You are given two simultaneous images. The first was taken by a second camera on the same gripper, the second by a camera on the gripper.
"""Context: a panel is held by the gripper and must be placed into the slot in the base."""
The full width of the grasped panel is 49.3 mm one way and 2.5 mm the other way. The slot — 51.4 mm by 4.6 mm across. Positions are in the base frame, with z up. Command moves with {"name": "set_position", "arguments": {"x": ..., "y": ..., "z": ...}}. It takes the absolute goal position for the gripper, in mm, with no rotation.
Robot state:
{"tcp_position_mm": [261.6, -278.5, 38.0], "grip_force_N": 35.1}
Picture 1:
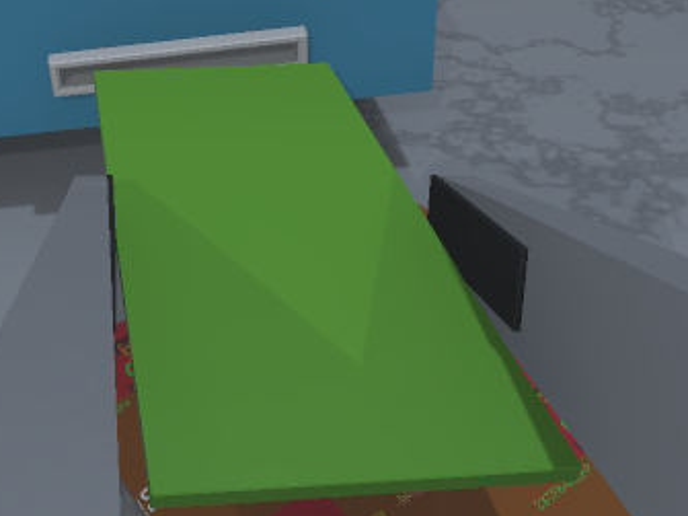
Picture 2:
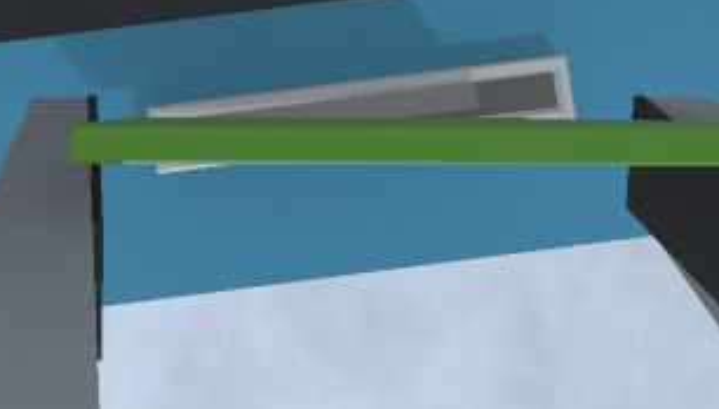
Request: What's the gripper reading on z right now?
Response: 38.0 mm
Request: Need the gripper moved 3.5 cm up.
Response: {"name": "set_position", "arguments": {"x": 261.6, "y": -278.5, "z": 73.0}}
